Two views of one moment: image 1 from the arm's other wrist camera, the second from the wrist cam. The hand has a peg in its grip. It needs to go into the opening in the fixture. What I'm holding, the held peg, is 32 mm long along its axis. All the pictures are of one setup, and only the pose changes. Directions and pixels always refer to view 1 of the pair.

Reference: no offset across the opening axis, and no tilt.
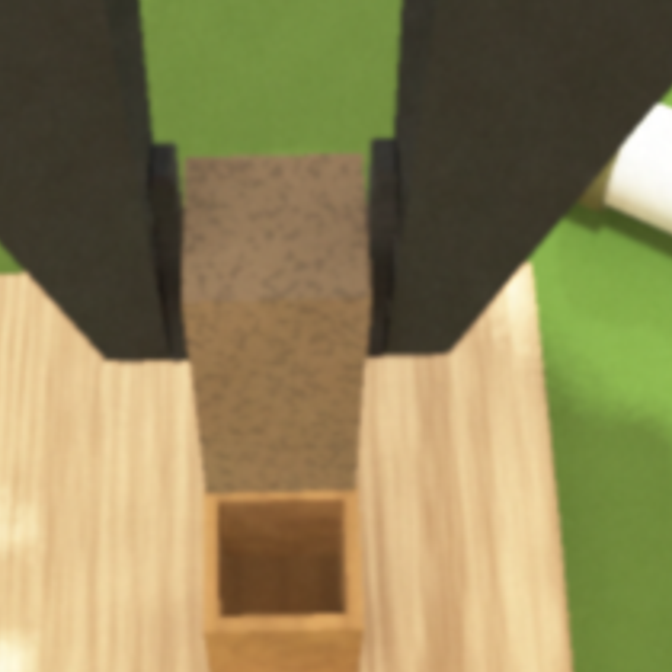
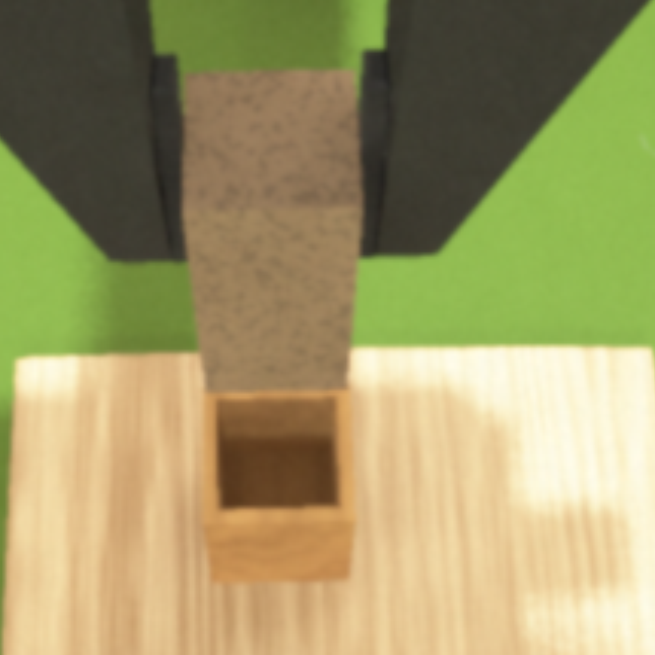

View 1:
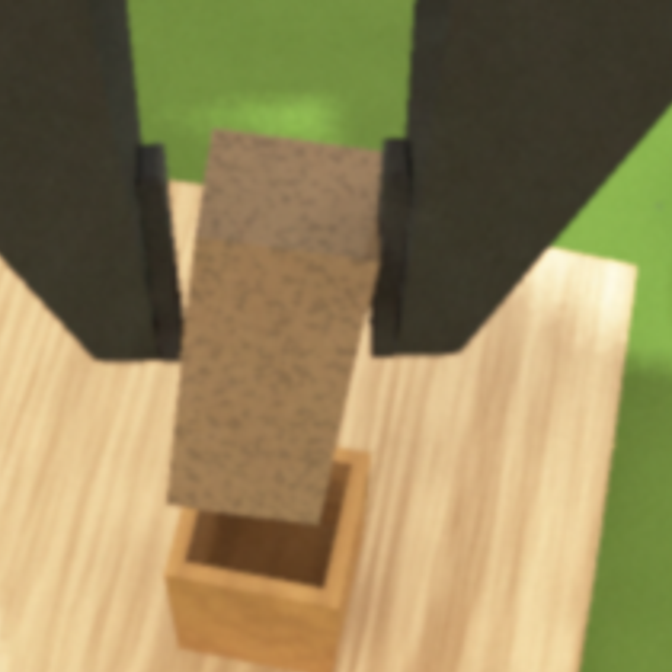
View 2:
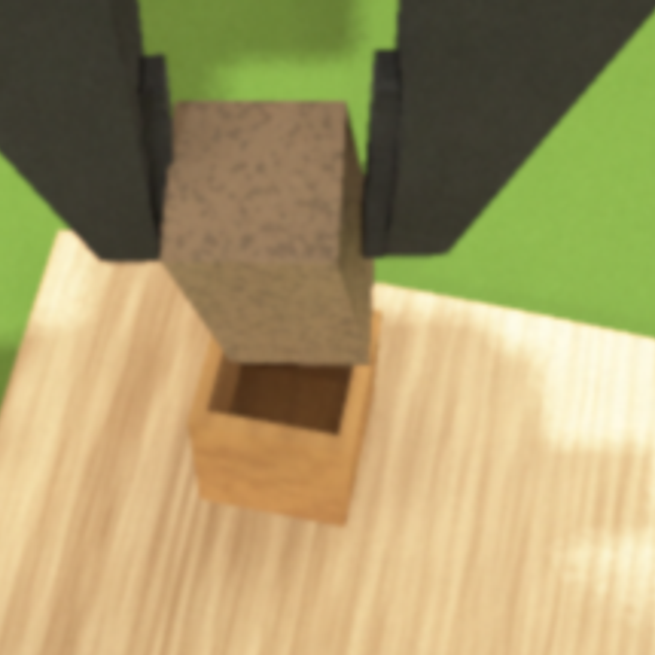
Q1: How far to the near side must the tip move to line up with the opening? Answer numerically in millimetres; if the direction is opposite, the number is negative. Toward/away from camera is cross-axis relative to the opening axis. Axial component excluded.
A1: -0.6

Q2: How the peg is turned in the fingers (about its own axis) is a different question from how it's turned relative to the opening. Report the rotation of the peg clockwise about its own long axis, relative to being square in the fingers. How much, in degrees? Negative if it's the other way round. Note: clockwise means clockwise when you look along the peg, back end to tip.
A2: 5

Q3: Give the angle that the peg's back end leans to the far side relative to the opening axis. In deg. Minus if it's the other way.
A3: 13
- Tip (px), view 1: (248, 457)
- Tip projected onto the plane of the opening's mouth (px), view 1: (251, 518)
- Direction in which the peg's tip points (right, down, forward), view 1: [-0.14, 0.51, 0.85]
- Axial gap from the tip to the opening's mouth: 13.4 mm

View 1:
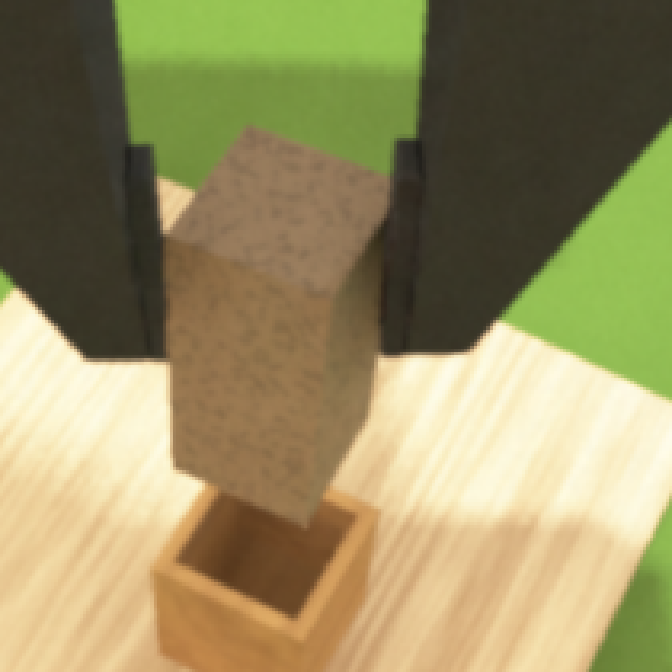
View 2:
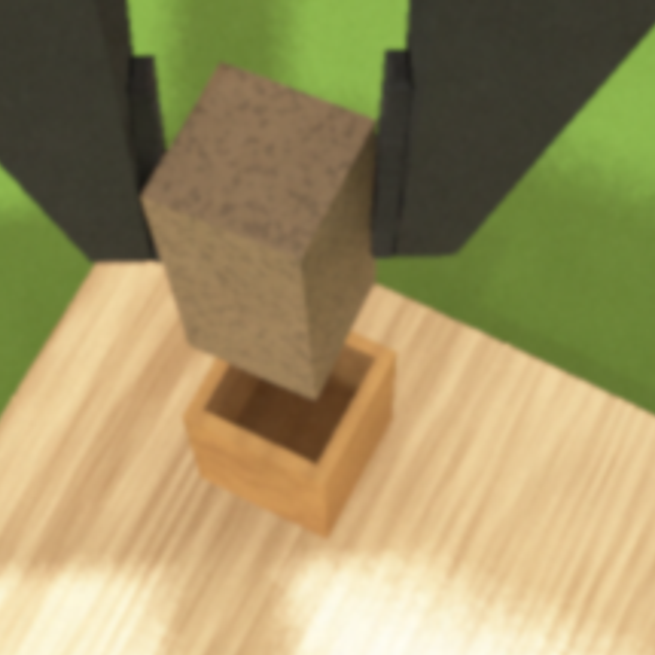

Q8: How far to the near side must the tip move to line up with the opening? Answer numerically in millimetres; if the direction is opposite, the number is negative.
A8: 0.0

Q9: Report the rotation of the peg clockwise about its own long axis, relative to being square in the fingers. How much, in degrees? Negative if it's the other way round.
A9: 27

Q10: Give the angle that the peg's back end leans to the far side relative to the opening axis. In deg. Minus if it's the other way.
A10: 2
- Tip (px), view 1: (271, 442)
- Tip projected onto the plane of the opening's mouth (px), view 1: (266, 537)
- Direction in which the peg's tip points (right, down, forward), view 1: [-0.06, 0.41, 0.91]
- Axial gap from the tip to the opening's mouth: 18.4 mm

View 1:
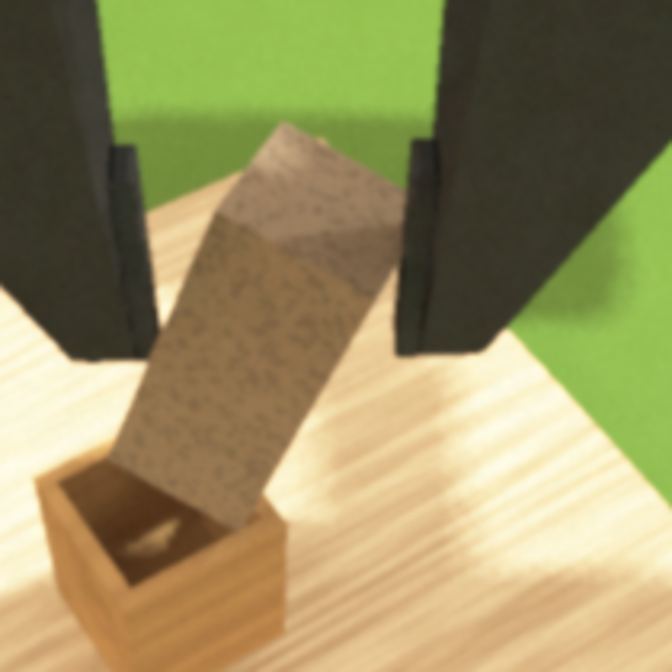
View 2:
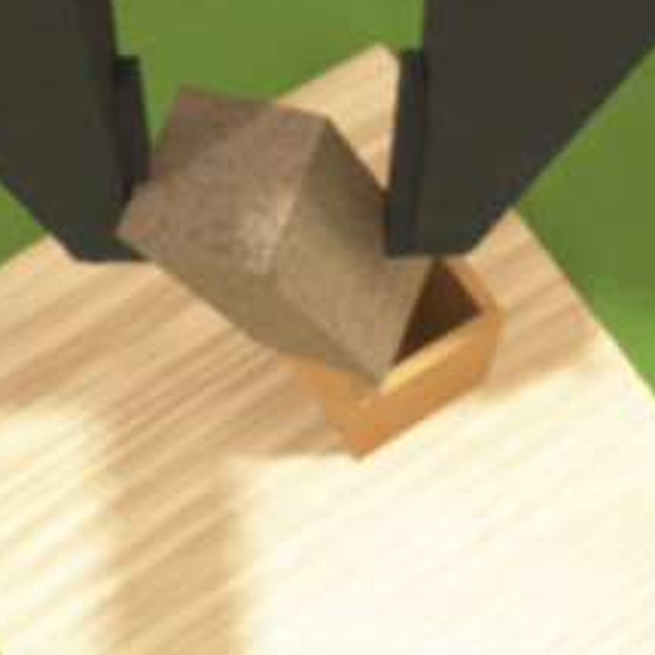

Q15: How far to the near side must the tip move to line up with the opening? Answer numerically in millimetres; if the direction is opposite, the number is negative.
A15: 2.3

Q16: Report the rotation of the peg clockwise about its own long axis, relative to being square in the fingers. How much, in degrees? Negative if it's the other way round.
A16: 24

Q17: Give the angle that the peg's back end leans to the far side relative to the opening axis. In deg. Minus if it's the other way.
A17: 0
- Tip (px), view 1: (203, 446)
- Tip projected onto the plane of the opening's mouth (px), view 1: (205, 476)
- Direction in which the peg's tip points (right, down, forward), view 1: [-0.35, 0.44, 0.83]
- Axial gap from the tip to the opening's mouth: 4.8 mm

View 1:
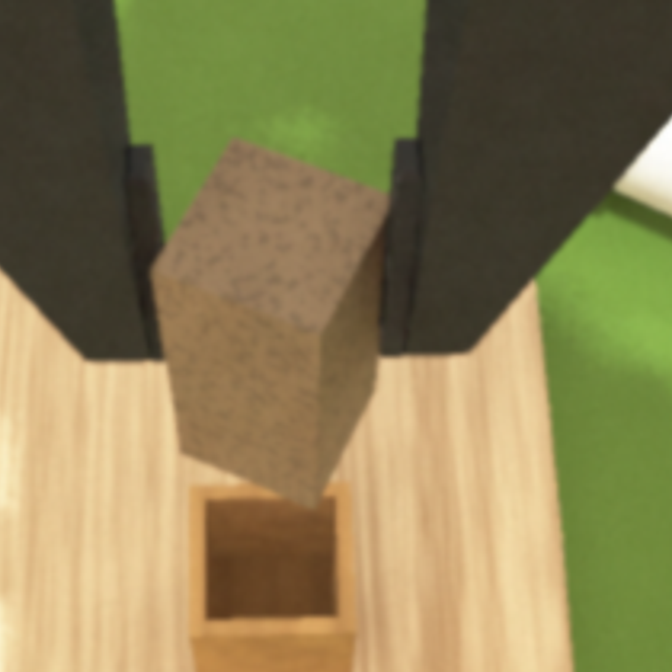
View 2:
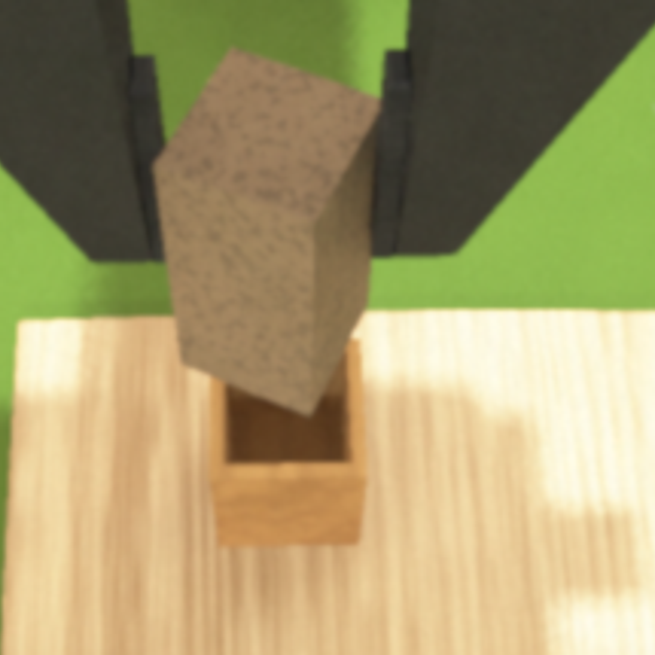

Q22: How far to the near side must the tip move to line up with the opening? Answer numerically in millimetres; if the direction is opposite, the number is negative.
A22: 3.8

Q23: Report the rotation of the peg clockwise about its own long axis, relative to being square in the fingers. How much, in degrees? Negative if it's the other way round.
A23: 26

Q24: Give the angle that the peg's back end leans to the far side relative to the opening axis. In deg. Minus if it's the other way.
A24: -1
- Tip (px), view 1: (278, 421)
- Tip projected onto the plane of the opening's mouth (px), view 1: (280, 524)
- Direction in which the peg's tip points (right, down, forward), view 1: [-0.01, 0.26, 0.96]
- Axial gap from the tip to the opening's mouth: 23.6 mm
